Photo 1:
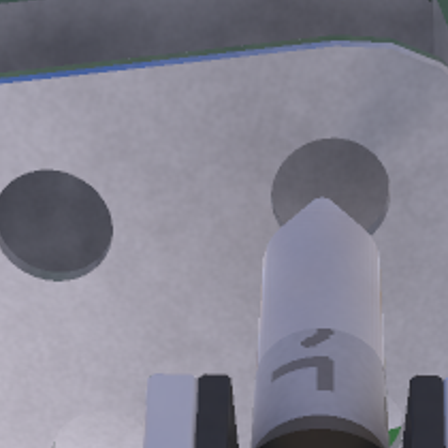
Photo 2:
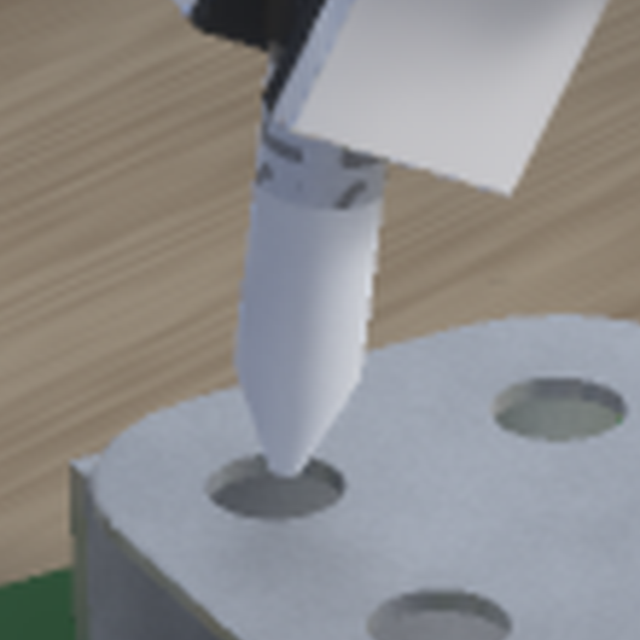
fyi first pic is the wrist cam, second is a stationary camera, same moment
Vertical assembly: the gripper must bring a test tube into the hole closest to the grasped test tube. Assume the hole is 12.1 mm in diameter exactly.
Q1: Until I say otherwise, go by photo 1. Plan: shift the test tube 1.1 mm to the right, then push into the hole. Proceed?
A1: No. Tilt the test tube's rear end 4° to the right and 6° toward the viewer, pivoting on its tip. Then make that move, and push it straight in.
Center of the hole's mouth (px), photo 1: (331, 196)
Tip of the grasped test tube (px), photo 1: (322, 210)
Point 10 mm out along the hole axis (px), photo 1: (337, 240)
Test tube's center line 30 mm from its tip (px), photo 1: (320, 397)
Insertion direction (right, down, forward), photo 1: [-0.04, -0.62, 0.78]
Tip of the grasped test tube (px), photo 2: (284, 468)
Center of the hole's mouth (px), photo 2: (275, 486)
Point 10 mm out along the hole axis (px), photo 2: (273, 383)
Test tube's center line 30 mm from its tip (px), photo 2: (322, 158)
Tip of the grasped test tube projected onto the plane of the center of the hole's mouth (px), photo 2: (285, 490)
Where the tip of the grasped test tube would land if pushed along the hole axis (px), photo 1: (320, 201)
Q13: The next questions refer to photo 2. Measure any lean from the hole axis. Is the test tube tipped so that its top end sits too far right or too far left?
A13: right
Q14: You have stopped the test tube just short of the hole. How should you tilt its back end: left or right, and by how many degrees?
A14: Left, 7°
